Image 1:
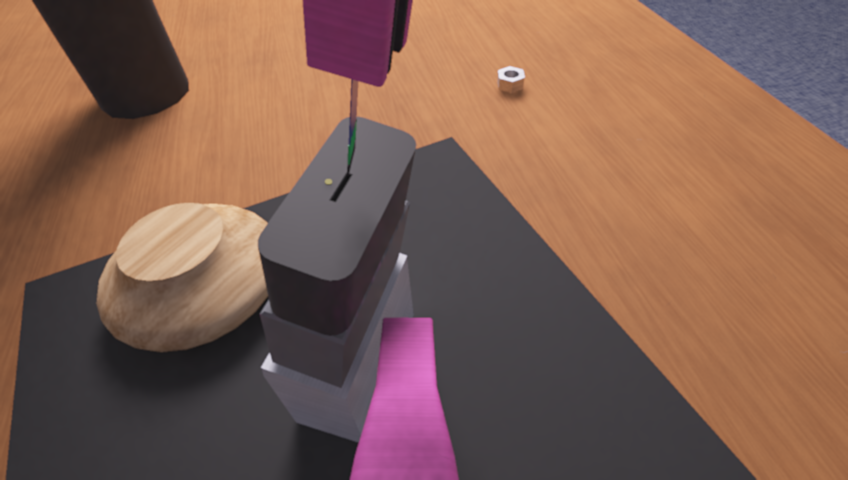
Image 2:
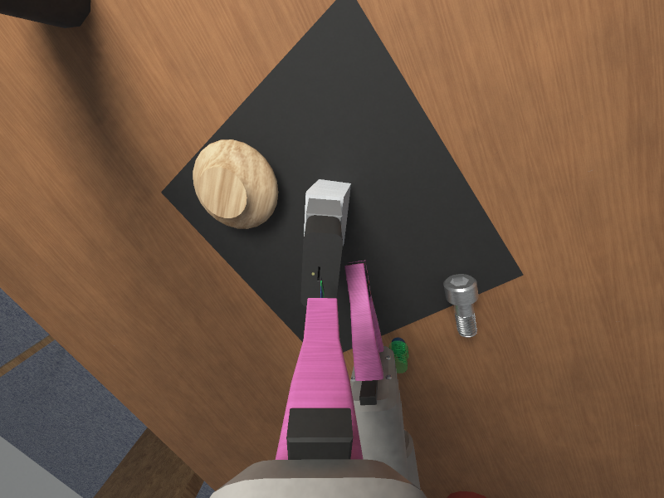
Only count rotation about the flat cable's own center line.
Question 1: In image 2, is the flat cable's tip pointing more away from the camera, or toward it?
away
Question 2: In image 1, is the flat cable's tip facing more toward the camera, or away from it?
away
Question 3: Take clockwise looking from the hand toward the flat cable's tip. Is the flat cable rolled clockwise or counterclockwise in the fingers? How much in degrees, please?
counterclockwise, 10°
